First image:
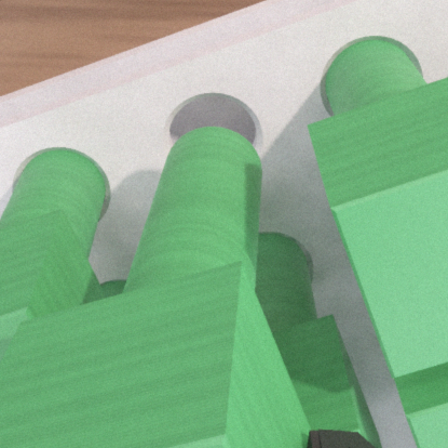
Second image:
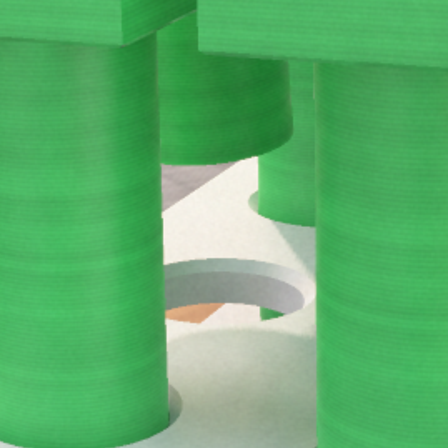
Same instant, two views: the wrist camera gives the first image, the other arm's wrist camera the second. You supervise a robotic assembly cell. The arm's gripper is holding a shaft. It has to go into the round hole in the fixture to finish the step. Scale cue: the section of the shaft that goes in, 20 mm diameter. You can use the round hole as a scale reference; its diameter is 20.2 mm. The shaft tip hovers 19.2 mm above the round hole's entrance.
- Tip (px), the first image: (213, 171)
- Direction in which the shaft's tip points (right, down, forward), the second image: [0.15, 0.94, 0.31]
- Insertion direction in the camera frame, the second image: [0.08, 0.96, 0.27]

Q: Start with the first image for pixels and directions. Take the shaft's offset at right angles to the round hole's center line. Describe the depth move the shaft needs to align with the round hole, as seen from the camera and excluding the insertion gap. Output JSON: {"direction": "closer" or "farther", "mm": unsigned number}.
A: {"direction": "farther", "mm": 1.4}

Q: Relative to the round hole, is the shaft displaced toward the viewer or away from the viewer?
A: Toward the viewer
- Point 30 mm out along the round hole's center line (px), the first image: (213, 203)
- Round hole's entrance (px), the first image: (212, 139)
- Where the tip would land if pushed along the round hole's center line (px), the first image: (213, 134)
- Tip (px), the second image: (208, 136)
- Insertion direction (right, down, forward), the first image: [-0.01, -0.36, 0.93]
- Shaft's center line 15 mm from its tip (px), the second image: (197, 16)

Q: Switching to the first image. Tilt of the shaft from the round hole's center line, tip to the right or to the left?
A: Right

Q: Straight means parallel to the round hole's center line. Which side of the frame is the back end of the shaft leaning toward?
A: Left
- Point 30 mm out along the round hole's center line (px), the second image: (214, 50)
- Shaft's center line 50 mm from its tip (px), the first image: (184, 320)
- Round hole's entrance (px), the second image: (219, 289)
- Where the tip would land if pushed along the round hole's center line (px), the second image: (212, 286)
